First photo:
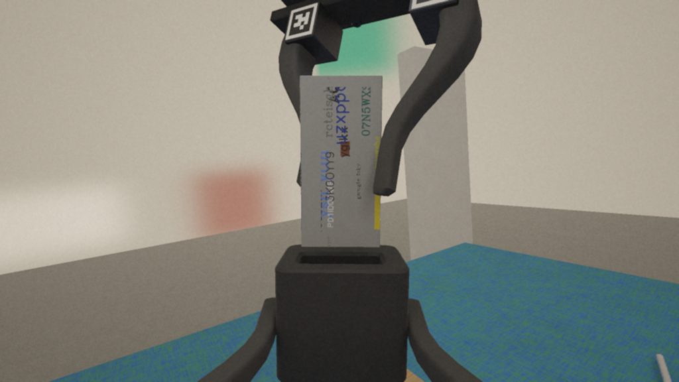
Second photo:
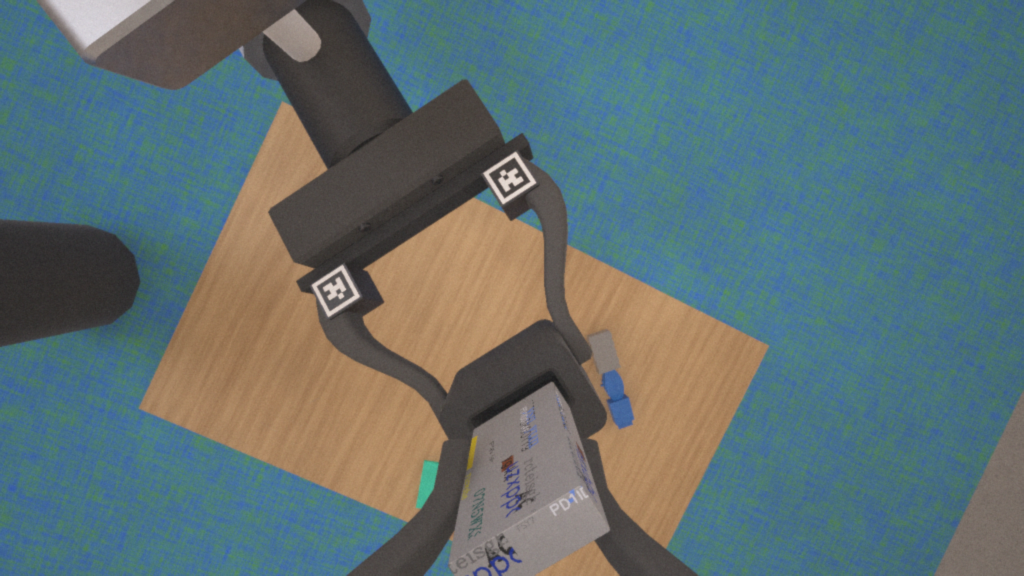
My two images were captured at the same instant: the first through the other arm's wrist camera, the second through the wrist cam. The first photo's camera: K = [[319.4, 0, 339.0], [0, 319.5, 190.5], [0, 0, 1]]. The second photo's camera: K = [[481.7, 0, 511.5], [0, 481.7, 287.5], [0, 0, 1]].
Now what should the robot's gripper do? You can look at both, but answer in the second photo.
It's lined up and straight, so guide it straight in.
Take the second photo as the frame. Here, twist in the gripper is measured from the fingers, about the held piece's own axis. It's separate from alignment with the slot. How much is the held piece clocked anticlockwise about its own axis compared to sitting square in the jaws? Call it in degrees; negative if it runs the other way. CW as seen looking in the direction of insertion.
32
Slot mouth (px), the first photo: (340, 257)
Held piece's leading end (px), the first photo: (340, 243)
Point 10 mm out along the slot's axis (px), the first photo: (340, 233)
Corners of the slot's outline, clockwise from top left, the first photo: (302, 252), (379, 252), (383, 263), (297, 262)
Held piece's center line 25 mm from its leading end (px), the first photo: (340, 181)
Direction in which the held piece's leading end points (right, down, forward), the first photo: [0.00, 1.00, 0.10]
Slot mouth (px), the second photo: (520, 412)
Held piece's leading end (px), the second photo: (521, 419)
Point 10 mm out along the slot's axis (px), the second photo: (521, 423)
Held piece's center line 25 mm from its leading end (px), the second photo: (523, 454)
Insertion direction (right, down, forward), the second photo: [0.00, -0.12, 0.99]
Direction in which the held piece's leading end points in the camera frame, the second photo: [0.00, -0.11, 0.99]
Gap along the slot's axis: 5.7 mm
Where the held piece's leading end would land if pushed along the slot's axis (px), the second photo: (521, 412)
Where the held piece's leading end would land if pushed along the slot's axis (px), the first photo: (340, 257)
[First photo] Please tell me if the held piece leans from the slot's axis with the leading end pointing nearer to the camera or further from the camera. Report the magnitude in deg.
0 degrees
